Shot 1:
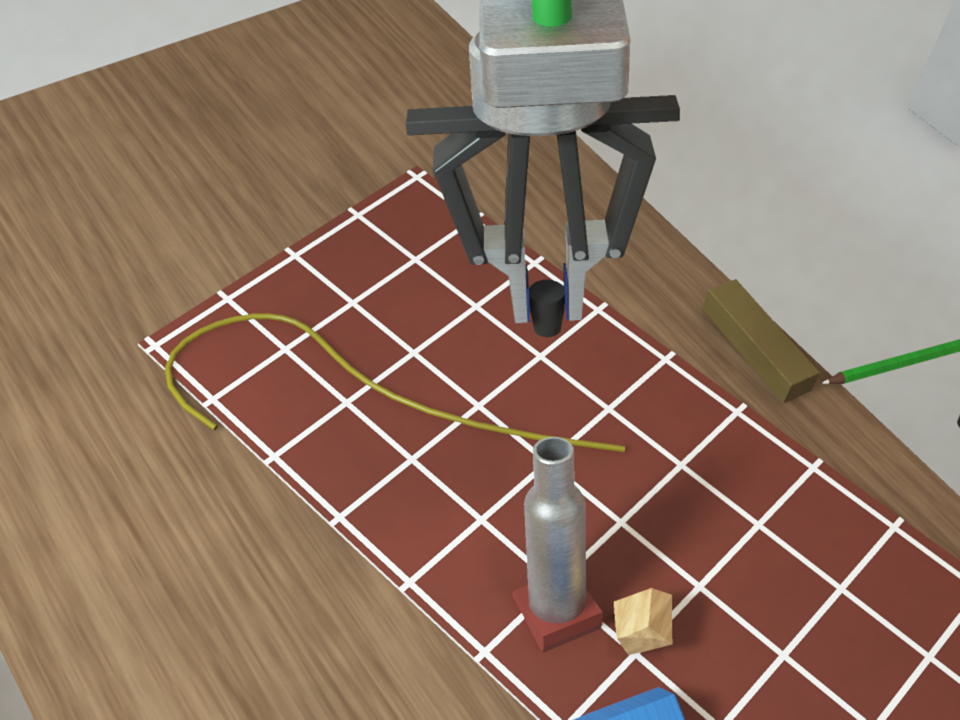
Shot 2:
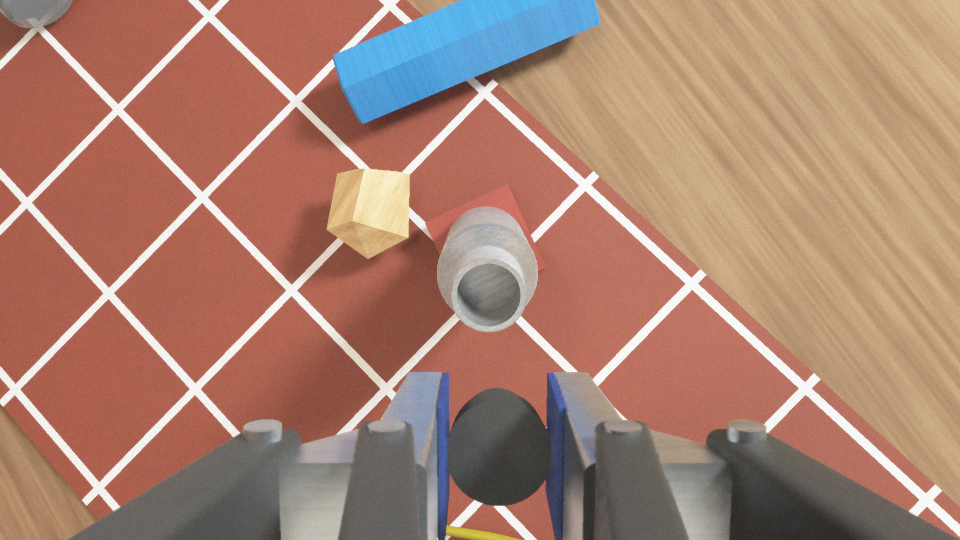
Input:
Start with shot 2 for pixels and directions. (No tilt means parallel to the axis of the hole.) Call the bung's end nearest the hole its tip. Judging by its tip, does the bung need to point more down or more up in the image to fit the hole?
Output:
up

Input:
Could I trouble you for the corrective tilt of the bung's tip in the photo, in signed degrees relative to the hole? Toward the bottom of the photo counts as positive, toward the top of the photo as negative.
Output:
-7°

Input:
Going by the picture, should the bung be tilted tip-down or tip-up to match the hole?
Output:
tip-up

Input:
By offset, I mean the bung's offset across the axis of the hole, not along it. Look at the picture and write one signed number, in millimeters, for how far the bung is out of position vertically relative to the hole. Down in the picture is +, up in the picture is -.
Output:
+12 mm

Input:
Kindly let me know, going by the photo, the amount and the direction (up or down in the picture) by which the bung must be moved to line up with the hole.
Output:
Up, 12 mm

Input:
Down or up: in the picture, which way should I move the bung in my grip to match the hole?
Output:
up

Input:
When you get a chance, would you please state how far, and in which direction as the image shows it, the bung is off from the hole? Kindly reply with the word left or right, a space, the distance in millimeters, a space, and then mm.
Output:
right 1 mm
